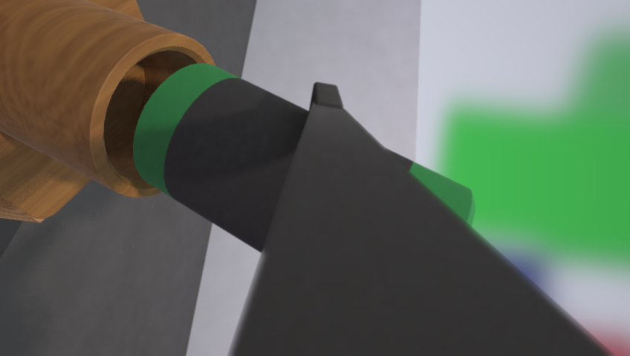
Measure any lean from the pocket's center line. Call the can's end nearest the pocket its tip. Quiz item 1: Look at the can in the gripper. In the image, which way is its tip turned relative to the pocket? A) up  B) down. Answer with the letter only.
A
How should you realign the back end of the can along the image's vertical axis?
Tilt it up
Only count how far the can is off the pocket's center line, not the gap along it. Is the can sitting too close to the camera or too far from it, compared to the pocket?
Too close
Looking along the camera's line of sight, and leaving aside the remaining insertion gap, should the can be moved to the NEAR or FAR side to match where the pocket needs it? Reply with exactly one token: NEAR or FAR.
FAR
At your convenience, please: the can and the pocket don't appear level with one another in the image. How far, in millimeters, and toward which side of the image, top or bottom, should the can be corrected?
Toward the bottom, 1.0 mm
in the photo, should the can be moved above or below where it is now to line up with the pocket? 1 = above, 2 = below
2
